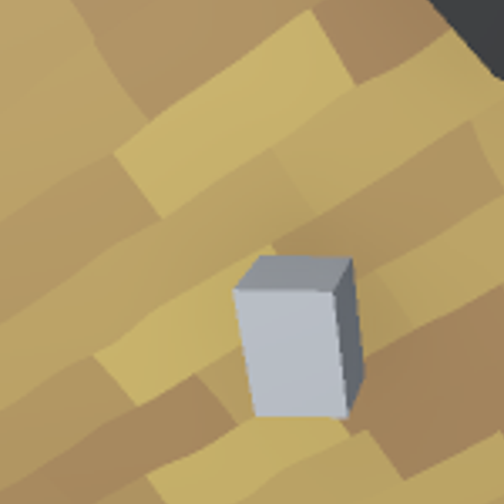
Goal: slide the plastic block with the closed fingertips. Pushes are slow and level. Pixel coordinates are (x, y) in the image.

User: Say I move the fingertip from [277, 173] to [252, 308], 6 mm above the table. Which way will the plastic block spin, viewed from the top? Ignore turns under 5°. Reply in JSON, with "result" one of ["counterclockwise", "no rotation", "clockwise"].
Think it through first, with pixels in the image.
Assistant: In the image, it goes mostly down.
The center of mass is at [304, 336]. Projected to the push's height, it's at [309, 326].
The push's line passes left of the center of mass.
Pushing down, left of the center of mass, turns it counterclockwise.
Answer: {"result": "counterclockwise"}
